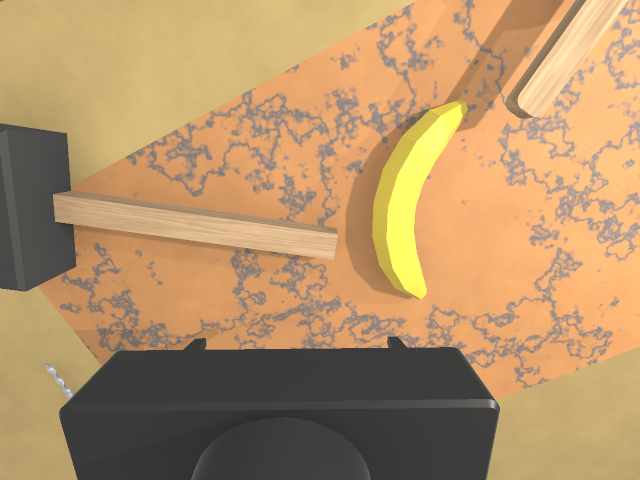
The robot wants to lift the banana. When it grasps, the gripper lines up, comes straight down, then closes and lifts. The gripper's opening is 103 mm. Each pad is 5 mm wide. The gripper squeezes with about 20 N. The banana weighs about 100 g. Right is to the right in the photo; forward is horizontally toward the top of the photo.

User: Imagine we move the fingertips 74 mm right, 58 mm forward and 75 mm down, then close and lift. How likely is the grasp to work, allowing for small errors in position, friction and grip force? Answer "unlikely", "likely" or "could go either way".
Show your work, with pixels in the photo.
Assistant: Open fingertips: (331, 213) and (468, 213)
Their height above the table: 37 mm
Way in: clear.
Between the pads: nothing. They close 7 mm short of it.
Answer: unlikely

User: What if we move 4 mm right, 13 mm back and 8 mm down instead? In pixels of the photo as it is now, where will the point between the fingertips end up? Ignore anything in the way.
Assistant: (304, 350)

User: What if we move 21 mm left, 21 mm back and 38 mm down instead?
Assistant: (270, 335)
